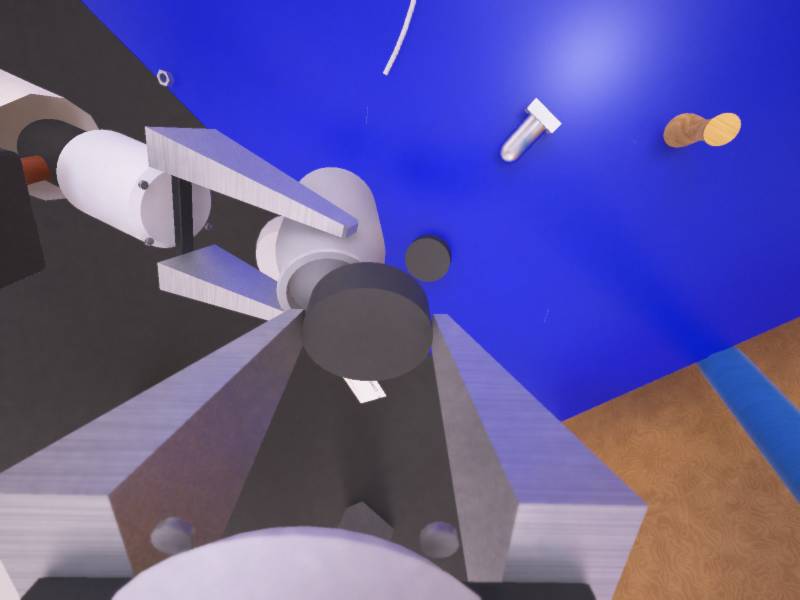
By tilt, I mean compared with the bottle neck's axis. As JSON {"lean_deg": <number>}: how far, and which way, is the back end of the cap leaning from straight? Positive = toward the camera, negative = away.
{"lean_deg": -4.2}
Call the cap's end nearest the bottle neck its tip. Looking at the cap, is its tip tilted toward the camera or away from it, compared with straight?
toward
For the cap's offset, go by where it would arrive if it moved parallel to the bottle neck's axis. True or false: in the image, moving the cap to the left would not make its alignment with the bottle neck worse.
True
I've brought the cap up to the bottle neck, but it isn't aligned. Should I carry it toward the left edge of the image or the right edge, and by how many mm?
The left edge, 19.8 mm
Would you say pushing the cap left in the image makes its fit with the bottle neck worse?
No
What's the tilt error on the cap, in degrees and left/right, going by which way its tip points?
5.8° right
